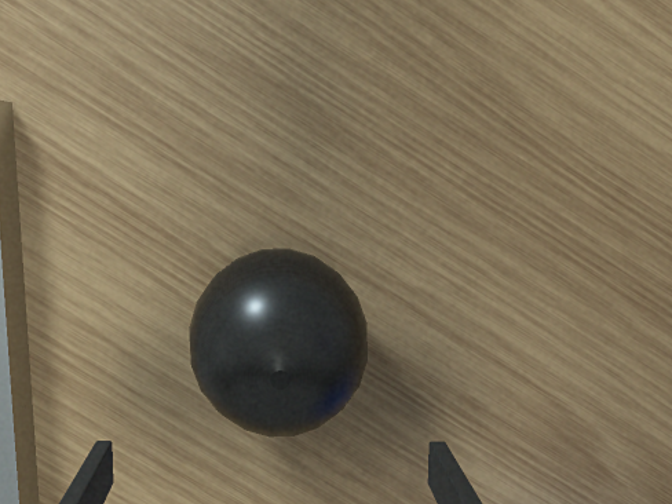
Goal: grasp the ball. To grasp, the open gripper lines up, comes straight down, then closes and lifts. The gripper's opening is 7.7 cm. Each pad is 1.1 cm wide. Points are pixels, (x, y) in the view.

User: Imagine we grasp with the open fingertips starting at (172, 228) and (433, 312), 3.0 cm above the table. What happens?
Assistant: It slips out as the fingers close.
